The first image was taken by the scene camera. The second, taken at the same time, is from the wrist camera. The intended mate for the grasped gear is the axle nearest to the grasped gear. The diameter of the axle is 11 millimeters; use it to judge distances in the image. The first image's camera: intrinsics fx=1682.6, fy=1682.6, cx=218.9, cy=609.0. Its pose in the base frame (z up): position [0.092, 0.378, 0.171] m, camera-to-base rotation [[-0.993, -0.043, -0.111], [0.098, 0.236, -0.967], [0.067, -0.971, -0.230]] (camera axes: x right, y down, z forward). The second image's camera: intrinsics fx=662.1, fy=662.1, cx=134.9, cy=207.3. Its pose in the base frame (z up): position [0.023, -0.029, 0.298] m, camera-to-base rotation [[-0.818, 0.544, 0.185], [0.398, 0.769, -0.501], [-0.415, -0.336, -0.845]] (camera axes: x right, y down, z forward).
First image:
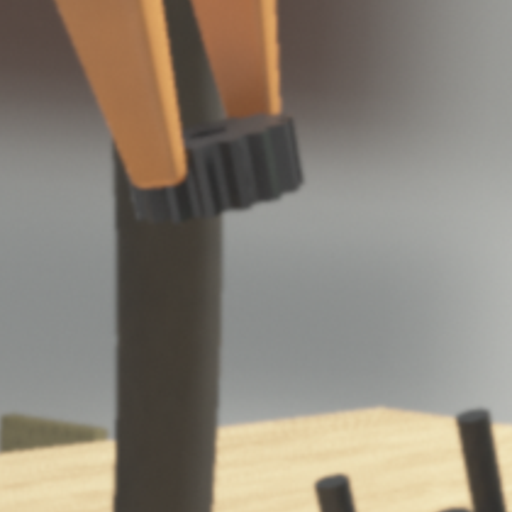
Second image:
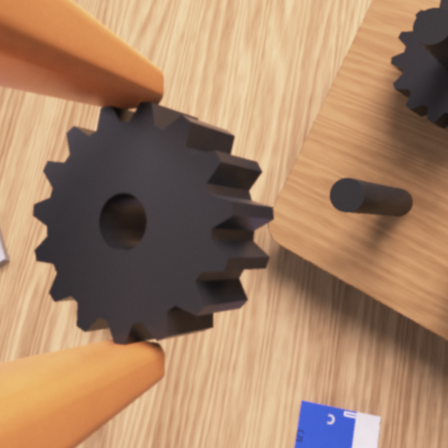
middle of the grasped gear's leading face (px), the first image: (220, 200)
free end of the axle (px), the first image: (331, 480)
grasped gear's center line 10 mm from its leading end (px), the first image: (213, 163)
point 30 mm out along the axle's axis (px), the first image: (310, 385)
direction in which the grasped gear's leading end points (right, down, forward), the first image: [0.20, 0.90, 0.39]
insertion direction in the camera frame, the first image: [0.23, 0.89, 0.40]
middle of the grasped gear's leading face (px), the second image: (171, 224)
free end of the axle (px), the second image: (346, 195)
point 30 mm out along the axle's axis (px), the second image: (311, 190)
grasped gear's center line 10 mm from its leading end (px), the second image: (145, 223)
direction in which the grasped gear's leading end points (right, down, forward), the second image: [0.56, 0.05, 0.83]
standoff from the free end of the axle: 88.2 mm
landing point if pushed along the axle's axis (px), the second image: (318, 227)
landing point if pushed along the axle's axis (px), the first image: (288, 495)
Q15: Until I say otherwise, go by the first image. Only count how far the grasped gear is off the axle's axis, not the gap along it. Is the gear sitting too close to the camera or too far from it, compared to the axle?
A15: Too close
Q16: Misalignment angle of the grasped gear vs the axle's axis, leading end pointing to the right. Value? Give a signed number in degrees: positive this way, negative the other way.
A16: -2
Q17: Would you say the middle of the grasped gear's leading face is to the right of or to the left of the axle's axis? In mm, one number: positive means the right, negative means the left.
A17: -13.2
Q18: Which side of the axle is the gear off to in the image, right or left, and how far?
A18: Left, 13.2 mm
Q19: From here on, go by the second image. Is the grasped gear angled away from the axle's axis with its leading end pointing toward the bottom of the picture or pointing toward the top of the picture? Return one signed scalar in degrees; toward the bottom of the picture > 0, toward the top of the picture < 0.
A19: 1
